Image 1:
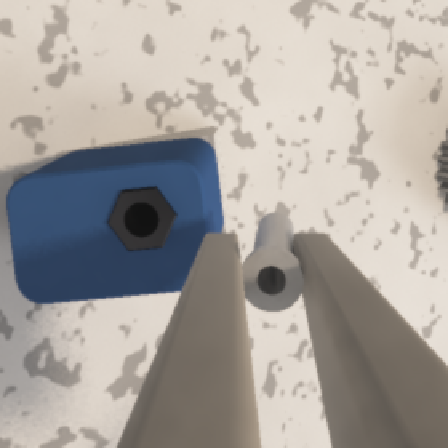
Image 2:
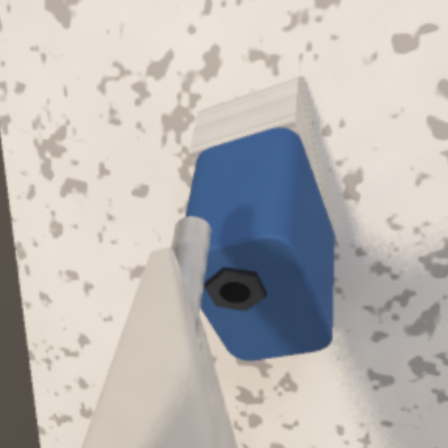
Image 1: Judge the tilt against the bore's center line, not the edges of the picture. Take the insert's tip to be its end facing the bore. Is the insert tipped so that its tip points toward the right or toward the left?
Its tip points toward the right.
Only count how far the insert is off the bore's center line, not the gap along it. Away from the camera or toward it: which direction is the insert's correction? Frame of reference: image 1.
Away from the camera.
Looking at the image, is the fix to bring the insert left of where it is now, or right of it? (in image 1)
The fix is to bring it left.
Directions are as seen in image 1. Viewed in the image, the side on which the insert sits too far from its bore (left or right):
Right
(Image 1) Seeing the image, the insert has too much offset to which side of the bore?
The right
